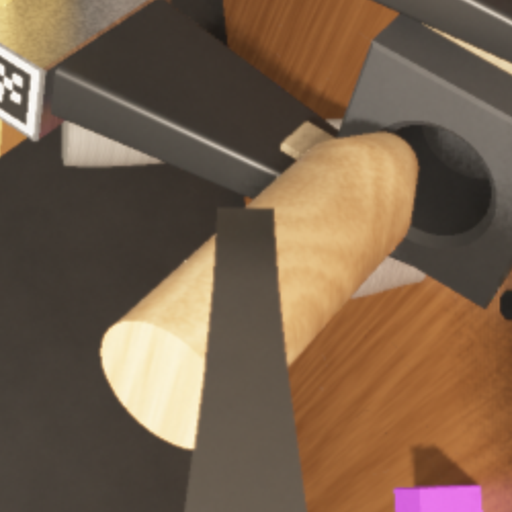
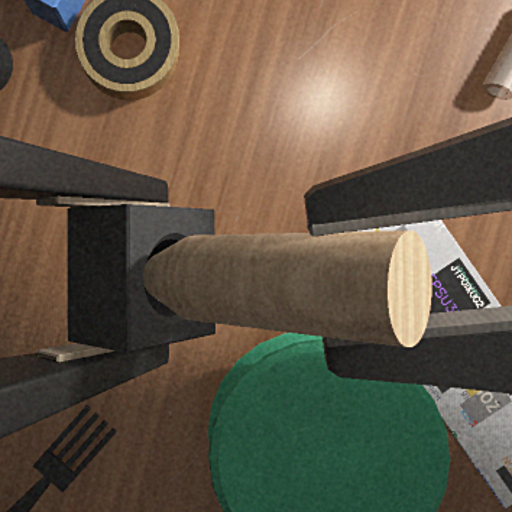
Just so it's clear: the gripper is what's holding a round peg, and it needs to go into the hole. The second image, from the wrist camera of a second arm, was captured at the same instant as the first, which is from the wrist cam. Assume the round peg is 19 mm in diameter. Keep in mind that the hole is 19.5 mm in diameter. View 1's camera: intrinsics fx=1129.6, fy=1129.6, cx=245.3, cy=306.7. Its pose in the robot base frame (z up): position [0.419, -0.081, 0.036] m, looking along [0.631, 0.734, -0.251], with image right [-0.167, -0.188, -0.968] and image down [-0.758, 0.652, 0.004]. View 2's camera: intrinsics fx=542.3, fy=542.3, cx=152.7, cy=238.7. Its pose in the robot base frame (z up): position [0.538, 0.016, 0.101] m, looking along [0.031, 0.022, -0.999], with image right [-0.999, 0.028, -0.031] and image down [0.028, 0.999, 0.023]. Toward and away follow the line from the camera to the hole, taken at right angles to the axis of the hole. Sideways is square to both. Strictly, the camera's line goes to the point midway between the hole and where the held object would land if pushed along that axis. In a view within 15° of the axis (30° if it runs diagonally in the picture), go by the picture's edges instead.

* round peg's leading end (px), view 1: [388, 161]
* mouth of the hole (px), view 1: [426, 186]
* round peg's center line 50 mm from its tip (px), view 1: [202, 348]
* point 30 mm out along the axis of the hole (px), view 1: [335, 297]
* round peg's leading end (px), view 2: [158, 275]
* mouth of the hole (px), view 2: [175, 277]
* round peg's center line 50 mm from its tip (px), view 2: [362, 286]
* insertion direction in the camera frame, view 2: [-0.73, 0.01, 0.69]
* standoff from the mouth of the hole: 1 mm
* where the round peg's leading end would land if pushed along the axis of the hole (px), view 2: [156, 275]
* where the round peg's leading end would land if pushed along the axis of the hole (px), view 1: [390, 160]

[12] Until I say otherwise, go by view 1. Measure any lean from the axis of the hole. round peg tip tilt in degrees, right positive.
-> 2

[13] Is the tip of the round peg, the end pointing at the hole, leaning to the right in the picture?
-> Yes

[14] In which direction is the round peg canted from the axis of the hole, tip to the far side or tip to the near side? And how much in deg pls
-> 0 deg

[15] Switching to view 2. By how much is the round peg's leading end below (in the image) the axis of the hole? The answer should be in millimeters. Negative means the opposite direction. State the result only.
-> 0

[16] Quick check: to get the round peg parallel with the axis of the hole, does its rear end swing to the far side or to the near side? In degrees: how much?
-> far side, 2 deg

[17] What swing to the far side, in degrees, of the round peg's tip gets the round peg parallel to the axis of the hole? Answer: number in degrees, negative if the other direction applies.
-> -2
